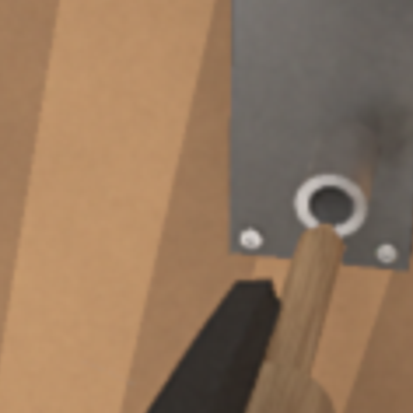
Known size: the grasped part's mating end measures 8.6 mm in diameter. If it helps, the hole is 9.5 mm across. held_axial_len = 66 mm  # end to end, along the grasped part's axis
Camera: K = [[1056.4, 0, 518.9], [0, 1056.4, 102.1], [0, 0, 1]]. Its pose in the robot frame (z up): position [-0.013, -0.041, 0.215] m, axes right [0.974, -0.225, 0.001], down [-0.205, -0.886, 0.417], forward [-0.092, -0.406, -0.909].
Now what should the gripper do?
It's lined up and straight, so guide it straight in.
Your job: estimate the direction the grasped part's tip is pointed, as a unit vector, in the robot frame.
[0.00, 0.00, -1.00]
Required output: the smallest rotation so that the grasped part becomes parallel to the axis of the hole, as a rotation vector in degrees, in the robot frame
[0, 0, 0]
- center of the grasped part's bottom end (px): [325, 231]
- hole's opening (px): [331, 206]
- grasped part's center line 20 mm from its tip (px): [307, 292]
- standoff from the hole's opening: 0.93 cm
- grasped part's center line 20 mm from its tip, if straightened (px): [306, 292]
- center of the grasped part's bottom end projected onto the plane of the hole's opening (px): [333, 207]
